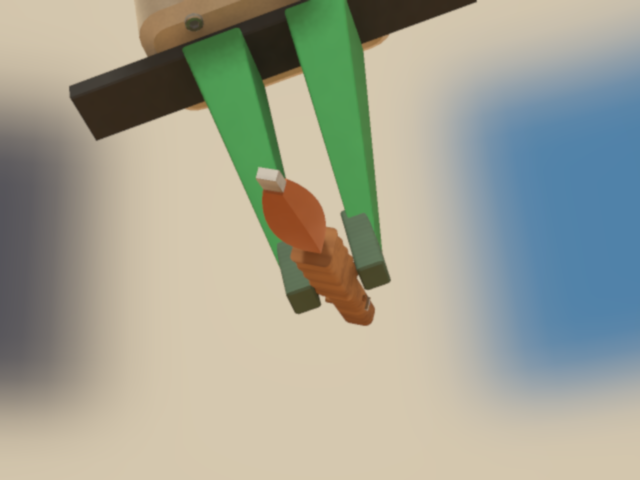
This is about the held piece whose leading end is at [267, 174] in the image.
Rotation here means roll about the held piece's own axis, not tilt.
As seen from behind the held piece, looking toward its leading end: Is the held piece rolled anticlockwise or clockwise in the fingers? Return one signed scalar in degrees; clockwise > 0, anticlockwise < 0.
-30.6
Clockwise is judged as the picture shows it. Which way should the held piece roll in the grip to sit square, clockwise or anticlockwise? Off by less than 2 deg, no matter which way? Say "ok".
anticlockwise
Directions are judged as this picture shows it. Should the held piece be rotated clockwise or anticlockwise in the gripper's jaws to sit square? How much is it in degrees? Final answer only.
anticlockwise, 30.6 deg
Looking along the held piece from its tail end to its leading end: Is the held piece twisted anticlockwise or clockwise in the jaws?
anticlockwise
